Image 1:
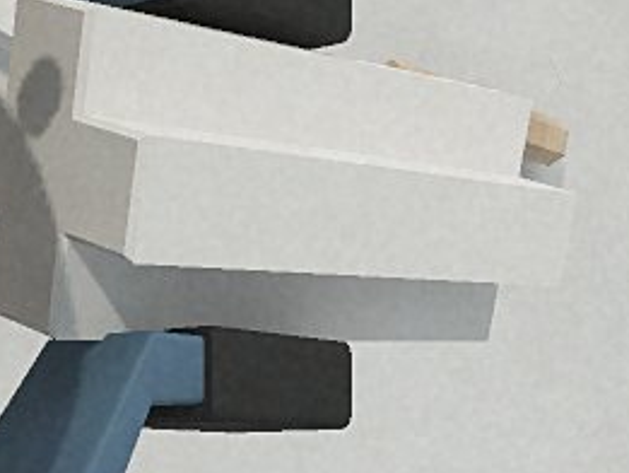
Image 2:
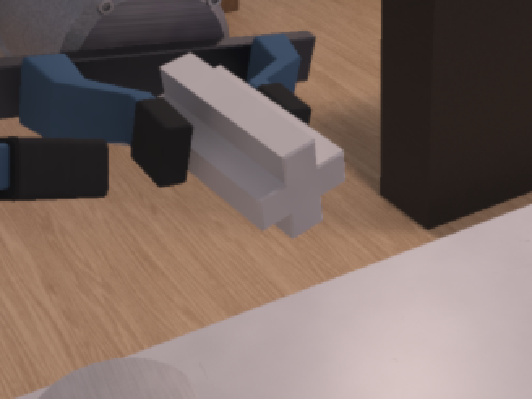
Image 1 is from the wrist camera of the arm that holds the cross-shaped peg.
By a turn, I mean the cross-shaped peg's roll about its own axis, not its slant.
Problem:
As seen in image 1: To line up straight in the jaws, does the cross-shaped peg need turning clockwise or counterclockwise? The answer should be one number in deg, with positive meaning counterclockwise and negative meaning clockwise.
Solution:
18
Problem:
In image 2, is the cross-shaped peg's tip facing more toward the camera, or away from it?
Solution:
toward
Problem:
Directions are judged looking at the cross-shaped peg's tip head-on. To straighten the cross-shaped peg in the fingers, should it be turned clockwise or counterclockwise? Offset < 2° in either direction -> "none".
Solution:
clockwise
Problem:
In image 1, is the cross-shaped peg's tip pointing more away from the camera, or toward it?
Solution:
away
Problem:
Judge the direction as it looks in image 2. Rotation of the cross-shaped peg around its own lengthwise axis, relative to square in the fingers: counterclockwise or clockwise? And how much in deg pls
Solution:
18° counterclockwise
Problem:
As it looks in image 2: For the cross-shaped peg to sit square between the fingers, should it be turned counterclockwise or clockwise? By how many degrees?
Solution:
18° clockwise
